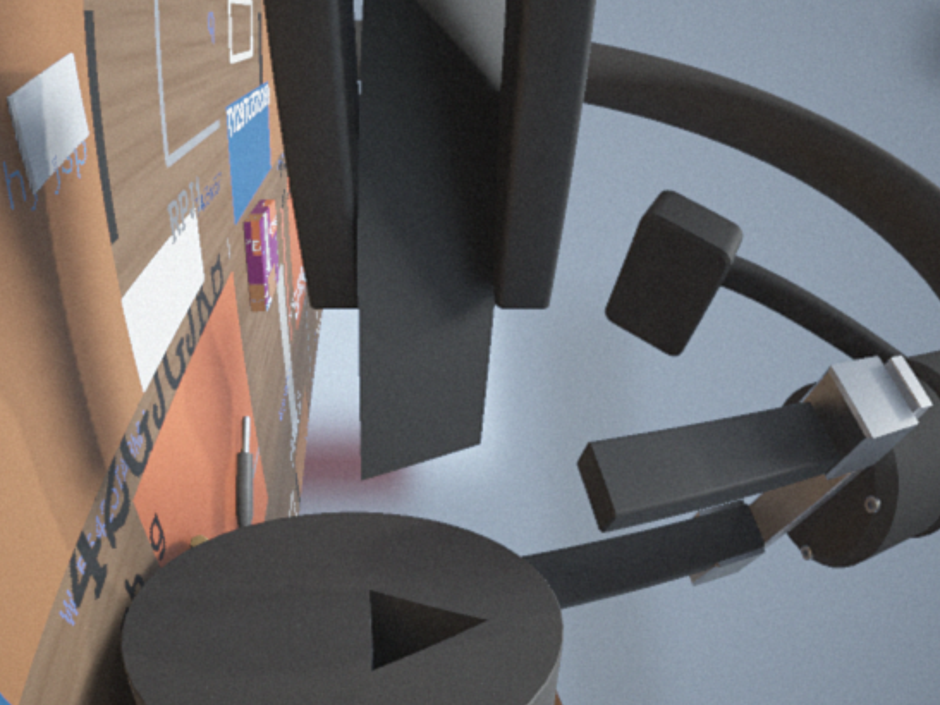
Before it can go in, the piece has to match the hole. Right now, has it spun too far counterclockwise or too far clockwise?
clockwise
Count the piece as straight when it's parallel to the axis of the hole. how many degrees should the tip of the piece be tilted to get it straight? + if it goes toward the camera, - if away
+15°
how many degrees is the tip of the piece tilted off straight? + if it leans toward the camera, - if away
-15°
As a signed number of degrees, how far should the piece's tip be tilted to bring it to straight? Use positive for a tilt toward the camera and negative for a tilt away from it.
+15°
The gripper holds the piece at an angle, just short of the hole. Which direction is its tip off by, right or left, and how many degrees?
Left, 2 degrees
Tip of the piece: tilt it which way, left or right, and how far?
2° to the right
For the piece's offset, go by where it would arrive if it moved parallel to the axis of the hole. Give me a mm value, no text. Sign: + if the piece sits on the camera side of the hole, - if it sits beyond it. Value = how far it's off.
1.9
